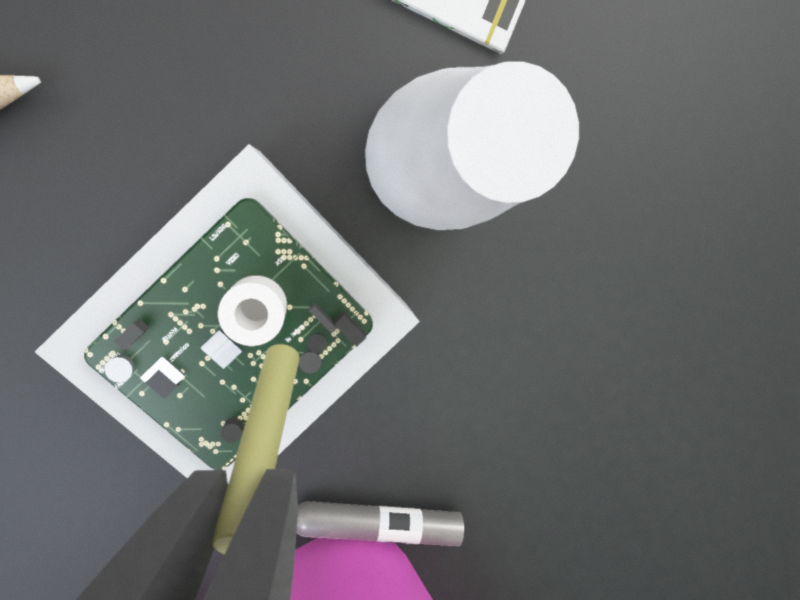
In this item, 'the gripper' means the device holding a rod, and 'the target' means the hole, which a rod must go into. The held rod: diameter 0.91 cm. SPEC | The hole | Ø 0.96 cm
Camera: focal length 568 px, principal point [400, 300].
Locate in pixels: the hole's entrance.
[251, 314]
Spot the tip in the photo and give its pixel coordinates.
[282, 355]
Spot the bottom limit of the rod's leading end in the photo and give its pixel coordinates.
[285, 365]
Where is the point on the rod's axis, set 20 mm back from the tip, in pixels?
[268, 413]
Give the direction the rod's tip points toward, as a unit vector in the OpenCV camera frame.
[0.03, -0.64, 0.77]
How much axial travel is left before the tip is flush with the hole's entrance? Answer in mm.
Hard to tell from nearly end-on: roughly 0 to 16 mm. A look from the side would help.
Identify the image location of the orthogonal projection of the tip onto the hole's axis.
[247, 322]
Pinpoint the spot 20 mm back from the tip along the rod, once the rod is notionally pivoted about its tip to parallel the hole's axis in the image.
[277, 378]
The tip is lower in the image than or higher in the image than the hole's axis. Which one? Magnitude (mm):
Lower, 9.5 mm
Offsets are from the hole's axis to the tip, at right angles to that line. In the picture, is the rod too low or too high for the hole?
It's too low in the picture.
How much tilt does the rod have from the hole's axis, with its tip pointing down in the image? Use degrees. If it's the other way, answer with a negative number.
-29
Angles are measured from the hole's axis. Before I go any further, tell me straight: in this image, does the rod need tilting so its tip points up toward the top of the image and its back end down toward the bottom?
No
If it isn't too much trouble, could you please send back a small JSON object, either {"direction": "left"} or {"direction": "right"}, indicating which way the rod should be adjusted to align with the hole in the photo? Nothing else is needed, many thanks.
{"direction": "left"}
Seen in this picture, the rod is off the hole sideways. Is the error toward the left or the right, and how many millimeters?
Toward the right, 9.0 mm
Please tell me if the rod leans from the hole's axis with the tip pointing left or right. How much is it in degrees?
Right, 8 degrees
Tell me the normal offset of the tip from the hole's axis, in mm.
13.1 mm
